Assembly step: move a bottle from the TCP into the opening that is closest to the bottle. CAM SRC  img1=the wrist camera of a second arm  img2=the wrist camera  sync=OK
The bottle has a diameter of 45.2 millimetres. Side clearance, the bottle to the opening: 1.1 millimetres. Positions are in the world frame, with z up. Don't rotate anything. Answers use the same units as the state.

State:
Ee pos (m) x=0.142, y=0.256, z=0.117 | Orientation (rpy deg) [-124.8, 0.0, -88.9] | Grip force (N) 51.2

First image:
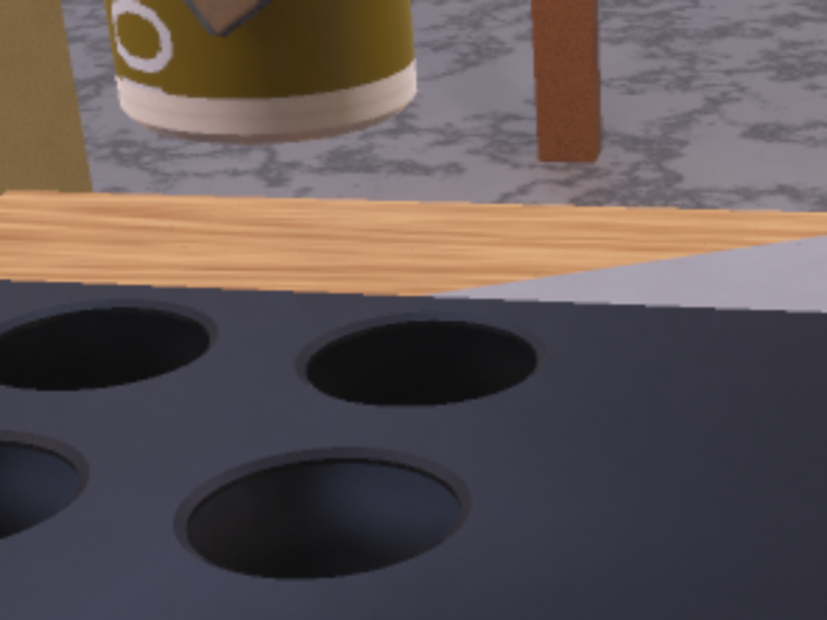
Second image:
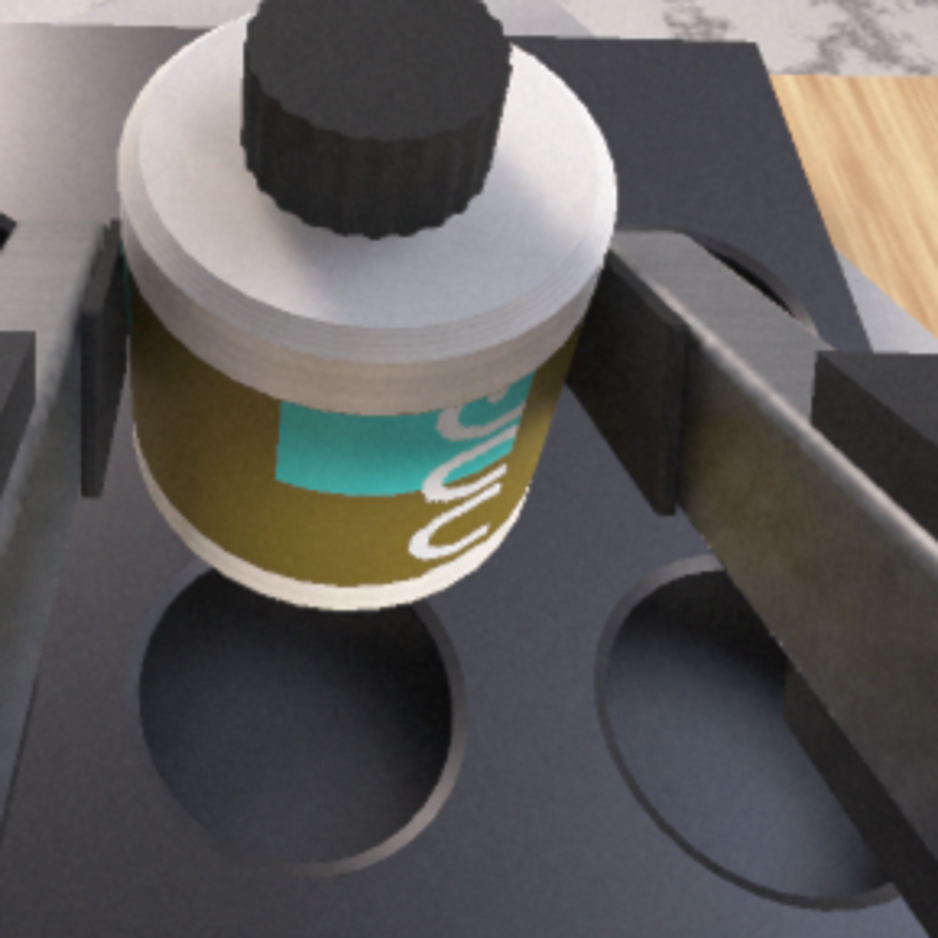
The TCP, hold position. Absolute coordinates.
x=0.142, y=0.256, z=0.117
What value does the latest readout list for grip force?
51.2 N
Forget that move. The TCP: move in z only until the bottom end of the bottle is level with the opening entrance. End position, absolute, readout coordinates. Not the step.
x=0.142, y=0.256, z=0.048
